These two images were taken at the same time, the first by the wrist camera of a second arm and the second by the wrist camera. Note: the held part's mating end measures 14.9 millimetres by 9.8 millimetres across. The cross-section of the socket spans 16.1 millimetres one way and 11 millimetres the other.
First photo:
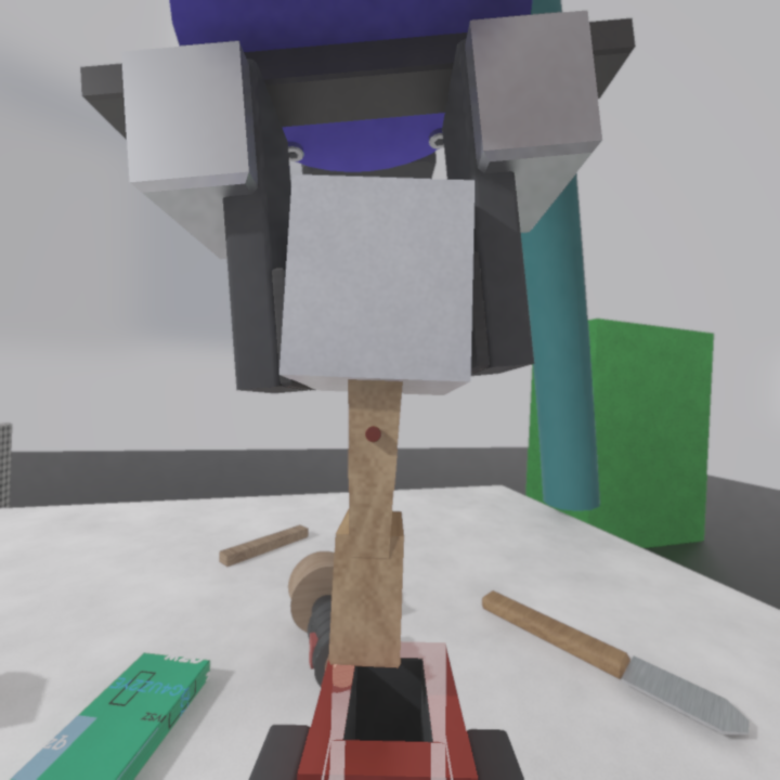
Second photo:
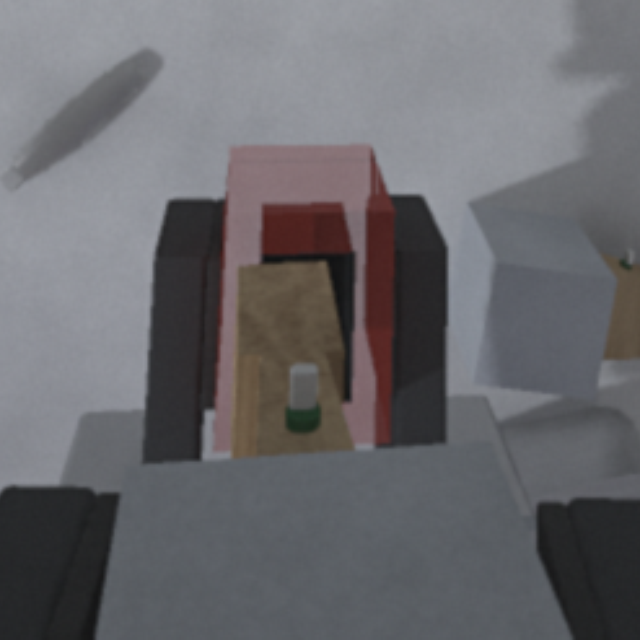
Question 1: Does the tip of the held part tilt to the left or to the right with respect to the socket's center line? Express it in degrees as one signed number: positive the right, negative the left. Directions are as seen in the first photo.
-1

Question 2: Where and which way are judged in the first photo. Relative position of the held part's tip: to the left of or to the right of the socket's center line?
Left

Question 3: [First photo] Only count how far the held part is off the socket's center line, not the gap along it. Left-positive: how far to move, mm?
-3.4 mm

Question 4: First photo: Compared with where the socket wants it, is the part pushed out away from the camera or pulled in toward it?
Pushed out

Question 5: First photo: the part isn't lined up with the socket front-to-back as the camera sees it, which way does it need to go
forward, toward the camera
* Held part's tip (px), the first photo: (367, 636)
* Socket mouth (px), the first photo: (388, 692)
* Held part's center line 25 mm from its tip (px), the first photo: (374, 475)
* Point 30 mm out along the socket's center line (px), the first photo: (391, 487)
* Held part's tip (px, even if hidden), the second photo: (279, 332)
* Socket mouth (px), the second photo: (306, 328)
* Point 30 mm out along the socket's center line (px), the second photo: (325, 527)
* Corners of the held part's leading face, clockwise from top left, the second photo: (239, 265), (323, 262), (318, 400), (233, 405)
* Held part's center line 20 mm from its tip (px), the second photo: (289, 459)
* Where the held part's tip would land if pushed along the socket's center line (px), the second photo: (277, 302)
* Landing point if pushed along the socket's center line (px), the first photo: (366, 678)
